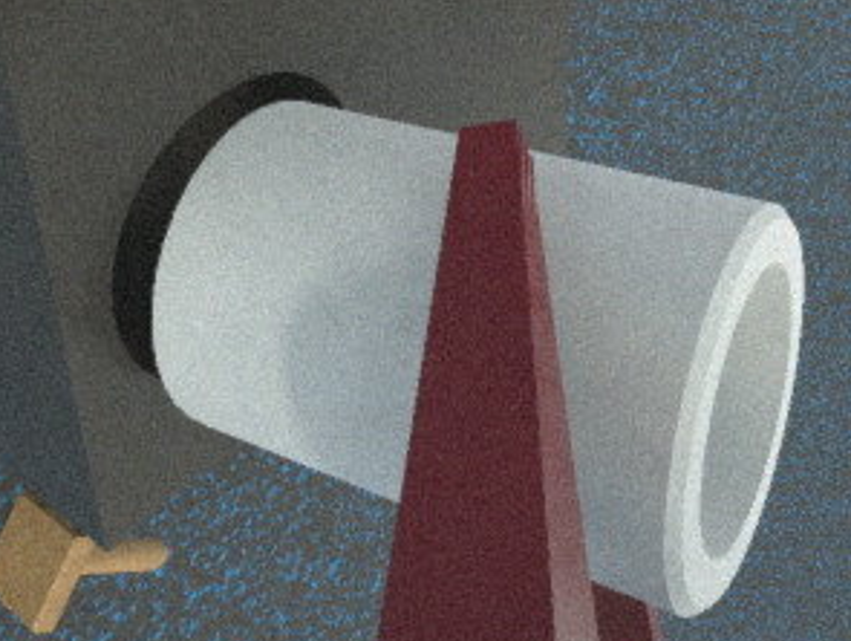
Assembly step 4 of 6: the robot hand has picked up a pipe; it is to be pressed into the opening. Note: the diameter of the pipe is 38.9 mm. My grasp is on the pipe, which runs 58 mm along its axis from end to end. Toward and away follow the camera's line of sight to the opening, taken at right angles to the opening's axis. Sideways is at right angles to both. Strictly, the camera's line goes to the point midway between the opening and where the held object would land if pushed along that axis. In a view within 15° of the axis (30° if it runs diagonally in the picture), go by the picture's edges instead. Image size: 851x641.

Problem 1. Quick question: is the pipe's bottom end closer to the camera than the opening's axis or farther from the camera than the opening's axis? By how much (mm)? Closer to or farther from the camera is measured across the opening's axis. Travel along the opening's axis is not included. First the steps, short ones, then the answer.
Leading end at [268, 261], opening at [246, 228]
Gap along the axis ≈ 3.4 mm
Pushed straight in, it lands at [248, 250]
Its miss has a component of 13.2 px farther from the camera
Scale that way ≈ 5.14 px/mm
Offset = 13.2 / 5.14 = 2.6 mm
=> 2.6 mm farther
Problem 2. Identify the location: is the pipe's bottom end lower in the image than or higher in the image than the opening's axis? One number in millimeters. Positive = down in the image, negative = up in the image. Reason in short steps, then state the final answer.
Leading end at [268, 261], opening at [246, 228]
Gap along the axis ≈ 3.4 mm
Pushed straight in, it lands at [248, 250]
Its miss has a component of 18.4 px down in the image
Scale that way ≈ 8.58 px/mm
Offset = 18.4 / 8.58 = 2.1 mm
=> 2.1
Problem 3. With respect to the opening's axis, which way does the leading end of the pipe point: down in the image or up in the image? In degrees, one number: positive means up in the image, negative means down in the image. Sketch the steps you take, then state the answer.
Leading end at [268, 261]
50 mm back along its center line: [668, 383]
If it were straight, that would be at [635, 465]
The difference has a component of 89.0 px up in the image
At about 10.57 px/mm, that's 89.0 / 10.57 = 8.4 mm
Its back end leans asin(8.4 / 50) = 10° that way, so its leading end points down in the image
=> -10
